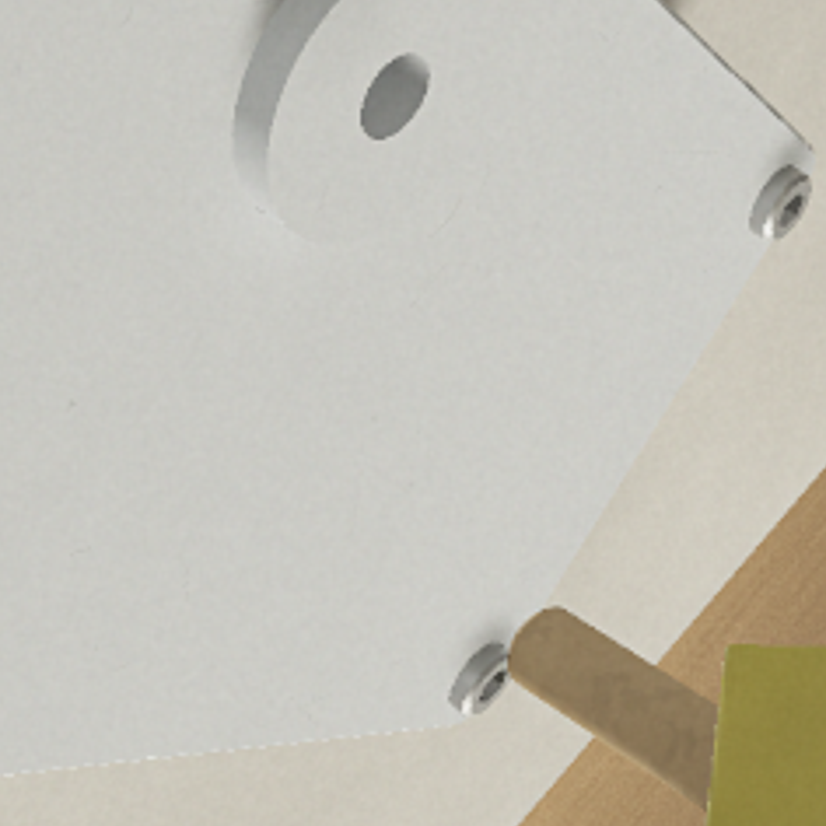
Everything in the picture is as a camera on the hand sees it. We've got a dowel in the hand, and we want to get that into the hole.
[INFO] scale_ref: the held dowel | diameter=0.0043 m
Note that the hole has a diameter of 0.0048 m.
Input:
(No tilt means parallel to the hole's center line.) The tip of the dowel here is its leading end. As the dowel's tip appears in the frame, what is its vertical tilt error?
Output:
Tip tilted down
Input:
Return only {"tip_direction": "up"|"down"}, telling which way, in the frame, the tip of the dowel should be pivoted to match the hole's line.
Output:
{"tip_direction": "up"}
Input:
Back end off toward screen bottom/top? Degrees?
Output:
Toward screen top, 4°
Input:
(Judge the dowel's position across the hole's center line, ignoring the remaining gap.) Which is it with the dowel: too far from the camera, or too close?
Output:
Too far from the camera, 6.9 mm.
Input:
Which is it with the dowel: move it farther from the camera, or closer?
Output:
Move it closer to the camera, 6.9 mm.
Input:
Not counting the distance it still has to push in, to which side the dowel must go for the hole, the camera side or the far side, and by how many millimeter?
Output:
To the camera side, 6.9 mm.
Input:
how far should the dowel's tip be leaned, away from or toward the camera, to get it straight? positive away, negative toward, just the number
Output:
-13°
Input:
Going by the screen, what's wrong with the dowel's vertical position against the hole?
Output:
It's low
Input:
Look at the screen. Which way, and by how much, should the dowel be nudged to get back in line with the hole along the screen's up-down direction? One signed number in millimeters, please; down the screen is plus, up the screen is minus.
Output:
-18.3 mm
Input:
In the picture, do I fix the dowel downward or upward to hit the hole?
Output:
Fix it upward in the picture.
